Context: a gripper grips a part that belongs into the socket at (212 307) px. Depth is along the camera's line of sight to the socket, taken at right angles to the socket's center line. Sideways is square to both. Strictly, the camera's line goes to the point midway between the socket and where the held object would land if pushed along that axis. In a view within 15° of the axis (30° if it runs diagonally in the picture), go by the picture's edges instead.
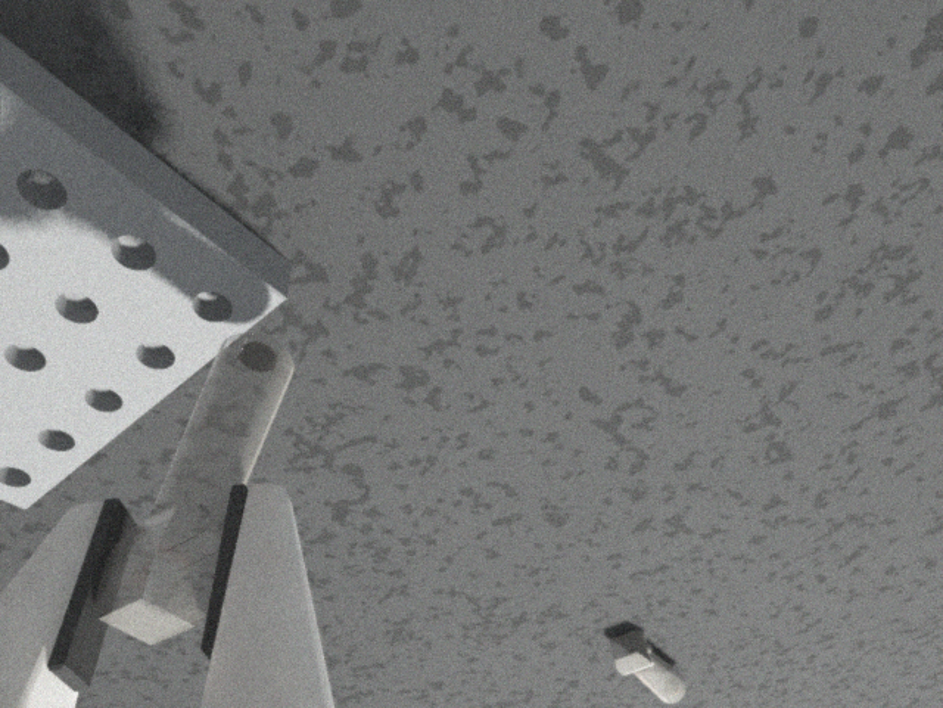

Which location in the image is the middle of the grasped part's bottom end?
x=262, y=346
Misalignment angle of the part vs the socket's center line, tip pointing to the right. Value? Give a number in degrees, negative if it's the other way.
8
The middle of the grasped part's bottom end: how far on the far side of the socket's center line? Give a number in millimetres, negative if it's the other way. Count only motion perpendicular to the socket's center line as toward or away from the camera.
0.3
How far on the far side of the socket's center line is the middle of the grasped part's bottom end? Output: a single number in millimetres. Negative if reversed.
0.3
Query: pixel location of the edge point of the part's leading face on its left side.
x=245, y=340
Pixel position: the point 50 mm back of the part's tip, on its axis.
x=180, y=543
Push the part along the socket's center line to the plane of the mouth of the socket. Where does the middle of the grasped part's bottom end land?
x=267, y=321
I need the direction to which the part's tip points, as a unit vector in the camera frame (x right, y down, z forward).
[0.03, -0.64, 0.76]
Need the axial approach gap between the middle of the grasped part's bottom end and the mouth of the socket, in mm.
8.4 mm
